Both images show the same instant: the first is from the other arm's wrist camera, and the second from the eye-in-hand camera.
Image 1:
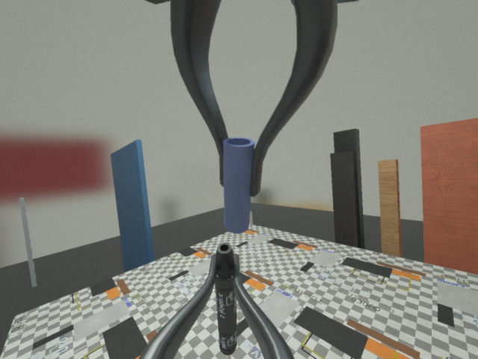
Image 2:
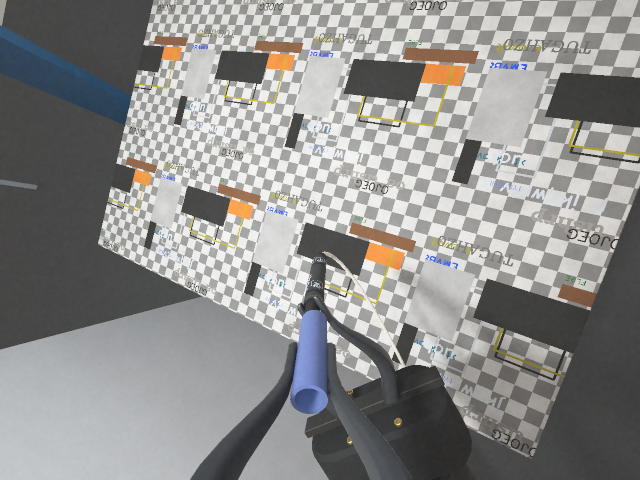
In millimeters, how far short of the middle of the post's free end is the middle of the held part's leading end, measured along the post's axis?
12.0 mm
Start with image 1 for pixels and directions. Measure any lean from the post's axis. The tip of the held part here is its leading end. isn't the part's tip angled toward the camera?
no
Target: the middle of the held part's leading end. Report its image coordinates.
x=236, y=224
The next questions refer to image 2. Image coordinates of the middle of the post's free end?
x=311, y=321
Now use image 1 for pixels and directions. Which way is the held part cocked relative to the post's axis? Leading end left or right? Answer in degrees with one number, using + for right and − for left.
-1.0
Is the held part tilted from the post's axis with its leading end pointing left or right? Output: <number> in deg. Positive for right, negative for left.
-1.0
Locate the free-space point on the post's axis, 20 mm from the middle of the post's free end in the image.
x=223, y=220
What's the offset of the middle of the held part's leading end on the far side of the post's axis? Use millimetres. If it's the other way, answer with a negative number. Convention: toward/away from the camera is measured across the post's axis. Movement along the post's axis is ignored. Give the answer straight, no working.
+5.8
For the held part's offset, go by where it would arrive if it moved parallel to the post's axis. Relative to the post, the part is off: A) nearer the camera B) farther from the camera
B
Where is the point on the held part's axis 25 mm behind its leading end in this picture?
x=237, y=188
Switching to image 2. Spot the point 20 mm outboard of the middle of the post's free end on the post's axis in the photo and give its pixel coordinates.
x=308, y=342
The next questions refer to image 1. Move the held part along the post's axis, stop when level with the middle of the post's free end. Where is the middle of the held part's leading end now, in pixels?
x=236, y=240
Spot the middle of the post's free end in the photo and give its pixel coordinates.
x=224, y=247
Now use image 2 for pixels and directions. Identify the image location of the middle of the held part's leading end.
x=314, y=320
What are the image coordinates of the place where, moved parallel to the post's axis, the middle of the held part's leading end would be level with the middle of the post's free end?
x=315, y=309
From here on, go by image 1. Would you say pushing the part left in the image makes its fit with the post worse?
No
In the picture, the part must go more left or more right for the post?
More left
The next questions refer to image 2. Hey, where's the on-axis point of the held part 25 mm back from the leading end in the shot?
x=312, y=351
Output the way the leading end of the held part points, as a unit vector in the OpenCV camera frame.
[0.03, -0.29, 0.96]
